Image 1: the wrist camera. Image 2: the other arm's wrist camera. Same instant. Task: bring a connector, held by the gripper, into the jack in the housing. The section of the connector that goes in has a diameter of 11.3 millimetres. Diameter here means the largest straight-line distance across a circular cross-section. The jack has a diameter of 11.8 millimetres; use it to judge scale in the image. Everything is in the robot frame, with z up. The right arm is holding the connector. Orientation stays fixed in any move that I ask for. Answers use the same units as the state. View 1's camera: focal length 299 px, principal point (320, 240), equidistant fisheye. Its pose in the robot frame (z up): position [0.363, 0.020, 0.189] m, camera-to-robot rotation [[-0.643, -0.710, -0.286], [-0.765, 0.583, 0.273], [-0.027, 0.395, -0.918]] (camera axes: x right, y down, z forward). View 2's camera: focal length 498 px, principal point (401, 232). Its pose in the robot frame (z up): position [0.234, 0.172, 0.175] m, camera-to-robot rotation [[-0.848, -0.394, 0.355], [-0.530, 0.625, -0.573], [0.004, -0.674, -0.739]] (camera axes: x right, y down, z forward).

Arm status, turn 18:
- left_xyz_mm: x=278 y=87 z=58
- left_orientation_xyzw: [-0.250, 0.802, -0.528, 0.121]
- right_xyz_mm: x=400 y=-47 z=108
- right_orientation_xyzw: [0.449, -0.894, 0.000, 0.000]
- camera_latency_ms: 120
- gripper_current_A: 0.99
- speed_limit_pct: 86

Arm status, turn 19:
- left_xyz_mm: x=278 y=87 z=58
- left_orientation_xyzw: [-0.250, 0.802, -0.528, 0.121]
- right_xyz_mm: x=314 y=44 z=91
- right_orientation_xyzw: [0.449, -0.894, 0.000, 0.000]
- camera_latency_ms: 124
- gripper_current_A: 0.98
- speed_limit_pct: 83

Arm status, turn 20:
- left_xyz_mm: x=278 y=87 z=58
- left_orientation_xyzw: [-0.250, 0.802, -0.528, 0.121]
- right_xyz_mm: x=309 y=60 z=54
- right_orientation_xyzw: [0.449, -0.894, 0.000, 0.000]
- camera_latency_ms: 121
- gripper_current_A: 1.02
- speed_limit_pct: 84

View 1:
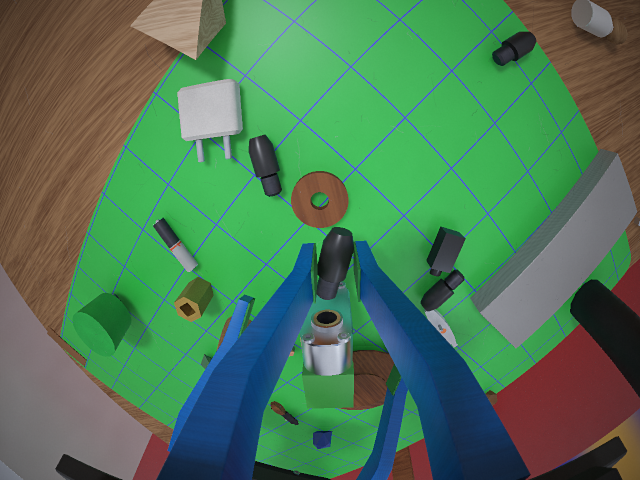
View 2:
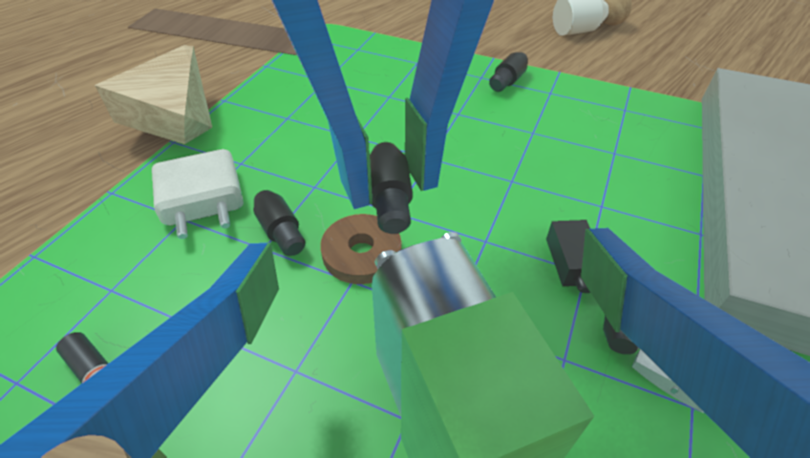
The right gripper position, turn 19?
x=314 y=44 z=91
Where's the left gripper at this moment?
x=278 y=87 z=58
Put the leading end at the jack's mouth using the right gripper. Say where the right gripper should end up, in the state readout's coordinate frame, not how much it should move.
x=294 y=71 z=50
